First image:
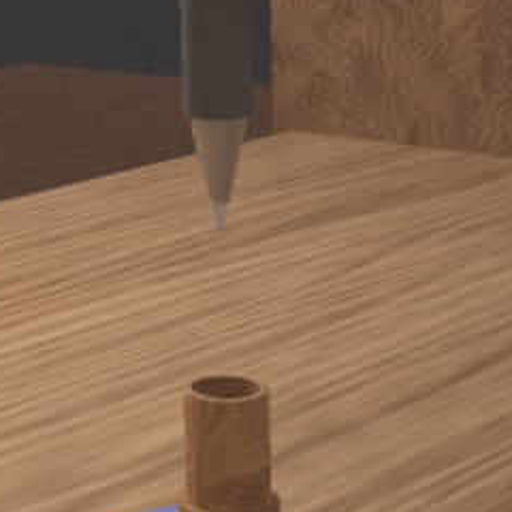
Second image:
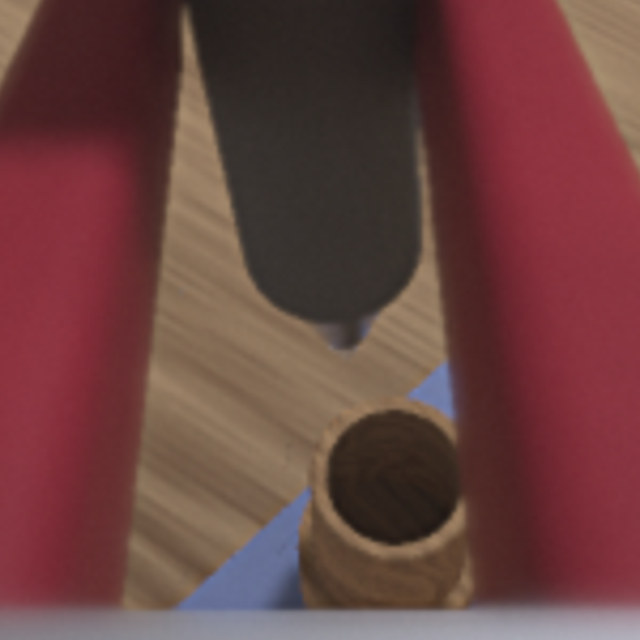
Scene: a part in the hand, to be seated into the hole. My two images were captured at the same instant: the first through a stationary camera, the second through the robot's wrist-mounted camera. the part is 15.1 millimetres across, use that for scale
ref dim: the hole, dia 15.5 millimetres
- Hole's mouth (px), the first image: (225,387)
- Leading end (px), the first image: (220,229)
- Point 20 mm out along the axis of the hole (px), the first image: (223,301)
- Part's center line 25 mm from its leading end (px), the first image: (218,119)
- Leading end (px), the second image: (346,352)
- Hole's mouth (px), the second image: (394,476)
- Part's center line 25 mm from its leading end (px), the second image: (332,245)
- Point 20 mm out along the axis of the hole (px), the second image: (398,415)
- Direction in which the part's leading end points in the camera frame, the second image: [0.07, 0.50, 0.87]
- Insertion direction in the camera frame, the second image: [0.02, 0.51, 0.86]
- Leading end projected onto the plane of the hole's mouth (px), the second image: (347,477)
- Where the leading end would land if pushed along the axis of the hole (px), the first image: (224,394)
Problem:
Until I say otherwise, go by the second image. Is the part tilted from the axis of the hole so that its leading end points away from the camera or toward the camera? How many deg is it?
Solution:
1° away
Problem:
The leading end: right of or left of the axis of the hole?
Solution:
Left
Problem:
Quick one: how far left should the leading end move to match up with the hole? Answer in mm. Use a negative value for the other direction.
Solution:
-5.3
